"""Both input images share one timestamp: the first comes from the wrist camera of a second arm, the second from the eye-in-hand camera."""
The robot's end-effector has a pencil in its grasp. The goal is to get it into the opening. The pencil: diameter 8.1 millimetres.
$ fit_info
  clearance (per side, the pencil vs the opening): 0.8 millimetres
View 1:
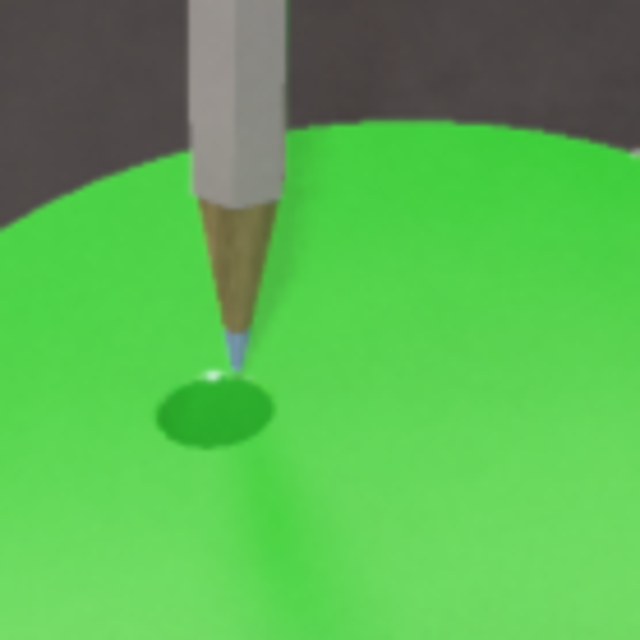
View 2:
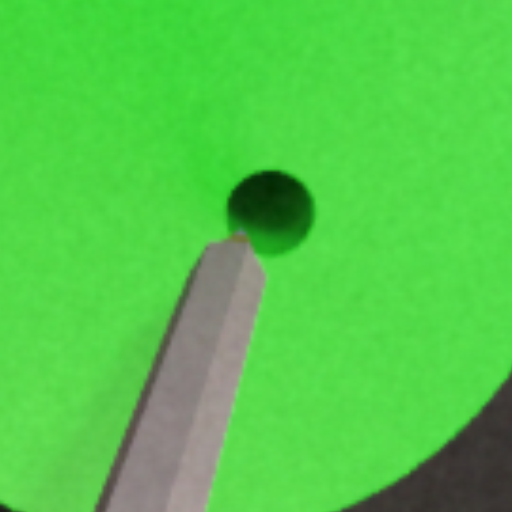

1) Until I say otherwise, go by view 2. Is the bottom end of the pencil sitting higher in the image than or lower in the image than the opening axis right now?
lower
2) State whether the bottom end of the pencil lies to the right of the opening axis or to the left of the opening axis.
left
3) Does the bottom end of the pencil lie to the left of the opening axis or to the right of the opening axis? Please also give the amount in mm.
left, 3 mm
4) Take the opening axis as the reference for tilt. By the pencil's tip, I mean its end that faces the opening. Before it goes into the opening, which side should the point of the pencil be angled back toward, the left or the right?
It should be angled back toward the left.
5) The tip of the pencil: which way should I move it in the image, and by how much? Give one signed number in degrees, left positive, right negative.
7°
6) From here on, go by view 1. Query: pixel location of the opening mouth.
x=215, y=409
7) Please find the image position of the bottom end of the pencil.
x=236, y=369
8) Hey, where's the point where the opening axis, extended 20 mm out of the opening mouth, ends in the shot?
x=186, y=200
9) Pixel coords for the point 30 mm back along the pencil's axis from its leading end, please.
x=239, y=26
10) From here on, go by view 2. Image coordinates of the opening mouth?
x=269, y=214
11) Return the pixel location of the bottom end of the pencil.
x=241, y=233
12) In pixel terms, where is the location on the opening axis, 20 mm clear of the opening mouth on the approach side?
x=278, y=262
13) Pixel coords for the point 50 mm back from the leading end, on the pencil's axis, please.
x=195, y=371
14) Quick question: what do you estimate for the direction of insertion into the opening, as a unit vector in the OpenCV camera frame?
[0.10, -0.31, 0.95]
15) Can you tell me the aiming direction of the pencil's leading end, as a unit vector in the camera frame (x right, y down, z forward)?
[0.22, -0.29, 0.93]
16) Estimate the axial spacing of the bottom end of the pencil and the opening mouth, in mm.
2 mm
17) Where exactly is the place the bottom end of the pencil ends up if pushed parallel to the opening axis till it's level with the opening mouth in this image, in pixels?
x=240, y=229
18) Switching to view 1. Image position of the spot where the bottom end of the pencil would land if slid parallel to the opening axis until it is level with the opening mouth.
x=238, y=385
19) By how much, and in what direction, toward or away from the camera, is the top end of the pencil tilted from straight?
2° away from the camera
